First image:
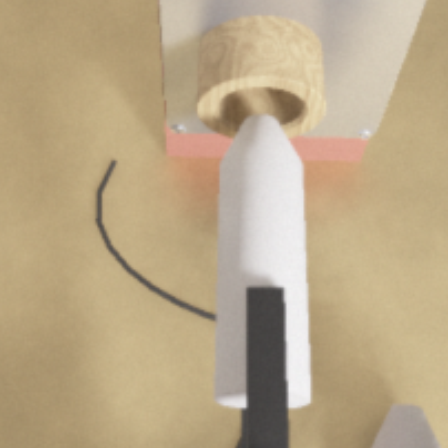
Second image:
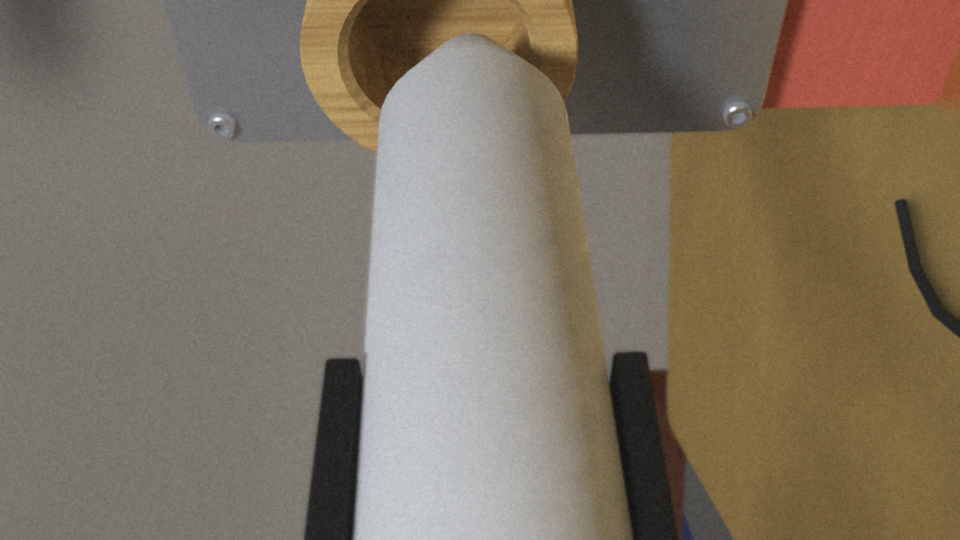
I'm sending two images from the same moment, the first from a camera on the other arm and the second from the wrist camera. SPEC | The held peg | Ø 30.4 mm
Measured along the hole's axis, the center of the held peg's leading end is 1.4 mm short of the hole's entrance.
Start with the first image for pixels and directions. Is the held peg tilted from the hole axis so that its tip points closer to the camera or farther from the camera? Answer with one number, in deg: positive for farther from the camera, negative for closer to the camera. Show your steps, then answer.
If it were straight, the held peg would be seen about 61° from end-on
It's seen about 62° from end-on
Its back end leans 62 - 61 = 1° farther from the camera, so its tip points closer to the camera
Answer: -1
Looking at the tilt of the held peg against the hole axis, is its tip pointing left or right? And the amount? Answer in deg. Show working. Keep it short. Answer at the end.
Tip at x=260, y=122
50 mm back along its center line: x=261, y=250
If it were straight, that would be at x=262, y=249
The difference has a component of 0.9 px left
At about 2.89 px/mm, that's 0.9 / 2.89 = 0.3 mm
Its back end leans asin(0.3 / 50) = 0° that way
Answer: 0°
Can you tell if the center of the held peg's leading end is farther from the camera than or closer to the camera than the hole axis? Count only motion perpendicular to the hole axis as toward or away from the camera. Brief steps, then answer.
The first image: tip at x=260, y=122, hole at x=260, y=111
The second image: tip at x=470, y=64, hole at x=439, y=61
Let g be the gap along the axis, d the offset away from the first image's camera, and s the offset to the right in the first image
s ≈ -0.1 mm
In the first image it looks 3.9 mm out along the axis: 0.87 g + 0.5 d = 3.9
In the second image it looks 5.4 mm across the axis (right is positive): 0.99 d - 0.14 s = 5.4
Solving: g = 1.4 mm, d = 5.4 mm
Answer: Farther
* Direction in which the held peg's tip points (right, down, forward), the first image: [0.02, -0.83, 0.55]
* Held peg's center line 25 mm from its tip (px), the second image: x=474, y=157
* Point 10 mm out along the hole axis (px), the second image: x=438, y=96
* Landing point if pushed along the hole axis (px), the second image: x=470, y=59
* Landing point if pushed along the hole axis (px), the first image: x=260, y=119
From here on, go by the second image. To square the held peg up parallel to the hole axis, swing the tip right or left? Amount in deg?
1° right
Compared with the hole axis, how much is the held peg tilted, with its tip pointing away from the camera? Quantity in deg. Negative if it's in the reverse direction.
0
